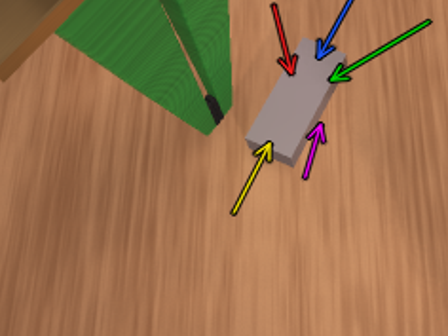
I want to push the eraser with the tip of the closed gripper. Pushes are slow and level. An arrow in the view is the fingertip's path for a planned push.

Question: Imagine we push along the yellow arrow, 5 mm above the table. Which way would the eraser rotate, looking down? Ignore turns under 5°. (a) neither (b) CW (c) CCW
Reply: a
